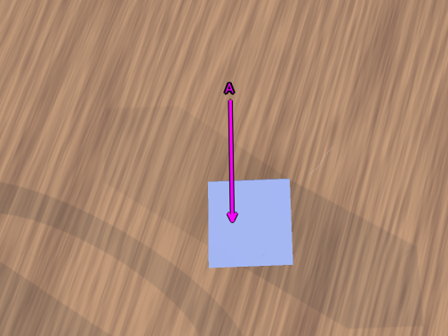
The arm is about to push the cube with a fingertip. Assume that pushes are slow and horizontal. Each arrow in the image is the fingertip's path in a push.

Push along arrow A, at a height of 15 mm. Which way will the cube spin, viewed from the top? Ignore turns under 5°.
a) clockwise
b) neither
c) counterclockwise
c
